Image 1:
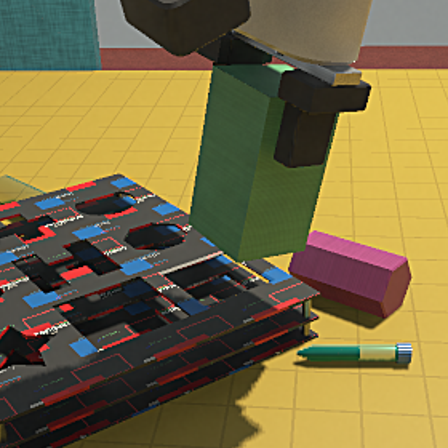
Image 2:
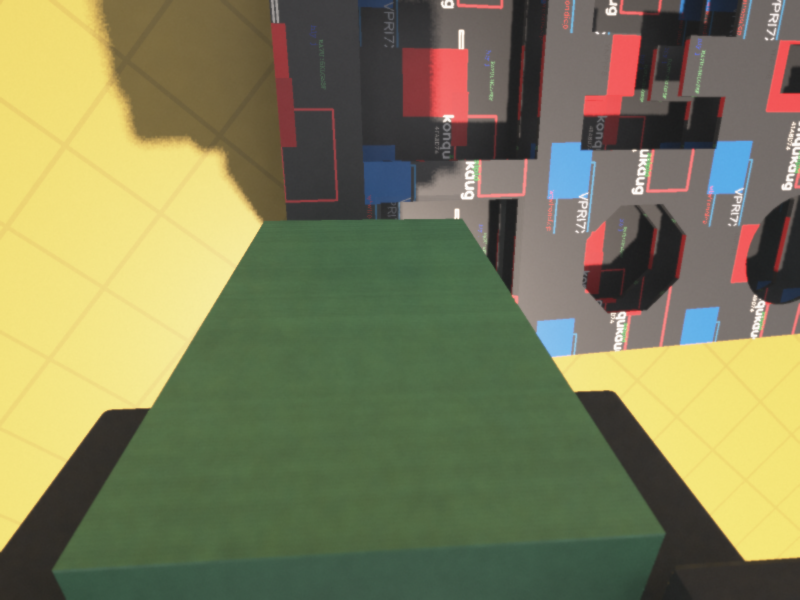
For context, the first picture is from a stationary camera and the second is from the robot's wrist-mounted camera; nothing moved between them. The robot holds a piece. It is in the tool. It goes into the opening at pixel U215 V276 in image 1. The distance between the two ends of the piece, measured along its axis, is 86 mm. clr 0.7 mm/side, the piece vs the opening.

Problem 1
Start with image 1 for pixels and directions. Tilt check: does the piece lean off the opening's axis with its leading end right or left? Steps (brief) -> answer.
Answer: Leading end at (246, 237)
50 mm back along its center line: (263, 149)
If it were straight, that would be at (245, 148)
The difference has a component of 18.9 px right
At about 1.94 px/mm, that's 18.9 / 1.94 = 9.7 mm
Its back end leans asin(9.7 / 50) = 11° that way, so its leading end points left
=> left

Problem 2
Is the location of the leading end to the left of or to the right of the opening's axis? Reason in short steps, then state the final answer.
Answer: Leading end at (246, 237), opening at (215, 276)
Gap along the axis ≈ 39.6 mm
Pushed straight in, it lands at (246, 299)
Its miss has a component of 30.3 px right
Scale that way ≈ 1.68 px/mm
Offset = 30.3 / 1.68 = 18.0 mm
=> right

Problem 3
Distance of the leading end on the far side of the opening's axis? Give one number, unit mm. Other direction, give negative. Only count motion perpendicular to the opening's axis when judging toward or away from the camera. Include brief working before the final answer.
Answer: Image 1: leading end at (246, 237), opening at (215, 276)
Image 2: leading end at (366, 307), opening at (450, 270)
Let g be the gap along the axis, d the offset away from image 1's camera, and s the offset to the right in image 1
s ≈ 18.1 mm
In image 1 it looks 20.8 mm out along the axis: 0.88 g + 0.48 d - 0.01 s = 20.8
In image 2 it looks -10.6 mm out along the axis: 0.37 g + 0.92 d + 0.1 s = -10.6
Solving: g = 40.0 mm, d = -29.6 mm
=> -29.6
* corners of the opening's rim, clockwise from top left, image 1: (161, 273), (225, 251), (271, 279), (205, 304)
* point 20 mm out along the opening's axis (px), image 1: (214, 246)
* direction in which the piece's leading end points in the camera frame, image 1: [-0.16, 0.81, 0.57]
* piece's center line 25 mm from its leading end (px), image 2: (368, 361)
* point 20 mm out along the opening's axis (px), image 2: (468, 285)
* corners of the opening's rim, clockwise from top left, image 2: (381, 203), (519, 198), (511, 329), (384, 339)
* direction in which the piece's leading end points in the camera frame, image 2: [-0.07, -0.45, 0.89]
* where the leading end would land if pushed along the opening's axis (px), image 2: (352, 271)
